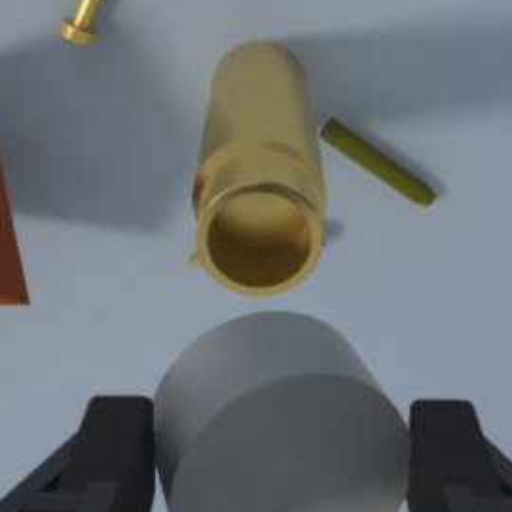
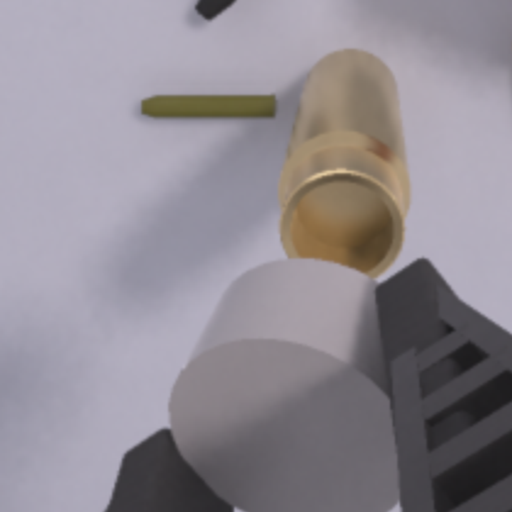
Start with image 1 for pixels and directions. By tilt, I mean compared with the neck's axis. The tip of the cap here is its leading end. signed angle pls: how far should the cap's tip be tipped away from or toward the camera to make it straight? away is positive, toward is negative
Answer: -2°
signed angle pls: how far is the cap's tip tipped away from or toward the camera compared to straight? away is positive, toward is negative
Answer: +2°
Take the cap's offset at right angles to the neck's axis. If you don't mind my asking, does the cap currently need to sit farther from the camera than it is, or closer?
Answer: closer
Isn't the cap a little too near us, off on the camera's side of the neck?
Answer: No
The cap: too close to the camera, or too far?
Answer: Too far
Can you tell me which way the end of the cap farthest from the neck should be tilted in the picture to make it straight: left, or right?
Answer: Left
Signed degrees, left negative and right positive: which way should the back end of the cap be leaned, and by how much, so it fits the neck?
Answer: -15°
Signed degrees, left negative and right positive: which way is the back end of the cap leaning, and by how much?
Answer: +15°
